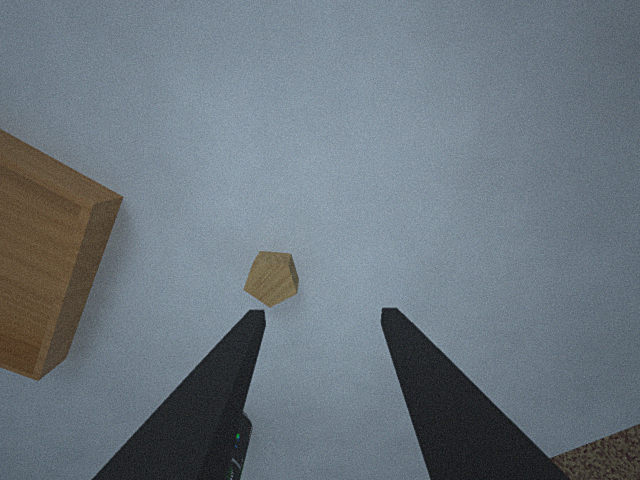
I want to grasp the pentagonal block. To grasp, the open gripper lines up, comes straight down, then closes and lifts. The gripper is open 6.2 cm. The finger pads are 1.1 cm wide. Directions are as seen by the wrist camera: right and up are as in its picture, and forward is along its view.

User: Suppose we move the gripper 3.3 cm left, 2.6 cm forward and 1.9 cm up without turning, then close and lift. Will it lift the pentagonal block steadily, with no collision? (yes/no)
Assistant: no

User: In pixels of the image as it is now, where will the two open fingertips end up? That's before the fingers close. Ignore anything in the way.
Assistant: (224, 274) and (319, 273)

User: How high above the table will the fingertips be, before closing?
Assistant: 2.4 cm

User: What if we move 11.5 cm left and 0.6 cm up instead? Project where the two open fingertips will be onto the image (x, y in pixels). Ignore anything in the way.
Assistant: (50, 304) and (166, 302)

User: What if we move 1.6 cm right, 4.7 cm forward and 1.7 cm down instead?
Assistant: (302, 318) and (386, 316)

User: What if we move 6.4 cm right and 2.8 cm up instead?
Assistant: (385, 263) and (501, 262)

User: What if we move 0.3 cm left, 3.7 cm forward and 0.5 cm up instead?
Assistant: (274, 291) and (363, 290)

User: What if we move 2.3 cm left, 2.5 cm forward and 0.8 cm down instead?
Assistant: (239, 315) and (335, 313)

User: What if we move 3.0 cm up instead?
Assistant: (265, 260) and (381, 259)

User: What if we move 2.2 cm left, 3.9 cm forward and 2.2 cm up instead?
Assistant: (247, 266) and (334, 265)

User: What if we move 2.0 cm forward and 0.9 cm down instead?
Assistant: (273, 320) and (372, 318)
